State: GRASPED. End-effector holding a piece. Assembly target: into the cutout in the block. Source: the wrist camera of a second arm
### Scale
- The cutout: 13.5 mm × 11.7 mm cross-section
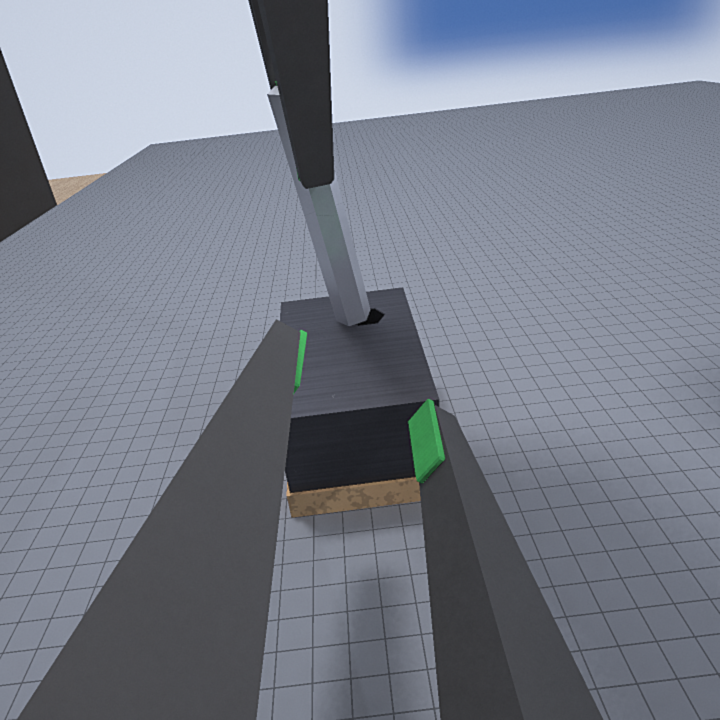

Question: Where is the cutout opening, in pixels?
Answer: (366, 316)
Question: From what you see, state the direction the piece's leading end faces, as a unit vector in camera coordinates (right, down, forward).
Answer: [0.22, 0.75, 0.63]
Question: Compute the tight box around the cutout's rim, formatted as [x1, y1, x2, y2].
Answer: [349, 307, 383, 325]
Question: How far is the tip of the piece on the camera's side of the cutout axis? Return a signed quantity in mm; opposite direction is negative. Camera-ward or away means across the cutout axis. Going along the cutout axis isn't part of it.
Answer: 0.0
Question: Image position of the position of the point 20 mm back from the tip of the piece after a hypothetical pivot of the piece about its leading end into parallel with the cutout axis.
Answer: (347, 264)
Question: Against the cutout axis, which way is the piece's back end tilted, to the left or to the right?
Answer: Left
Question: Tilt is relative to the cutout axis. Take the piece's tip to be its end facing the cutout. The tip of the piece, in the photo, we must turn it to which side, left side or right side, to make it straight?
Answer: left
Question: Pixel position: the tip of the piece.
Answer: (353, 315)
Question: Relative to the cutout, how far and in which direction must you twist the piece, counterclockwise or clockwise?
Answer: Twist it 9.6° clockwise.
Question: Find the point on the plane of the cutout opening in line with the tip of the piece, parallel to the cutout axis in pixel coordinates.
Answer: (353, 317)
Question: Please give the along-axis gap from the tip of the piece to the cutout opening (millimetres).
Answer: 1.1
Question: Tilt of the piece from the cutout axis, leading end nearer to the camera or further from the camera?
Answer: Further
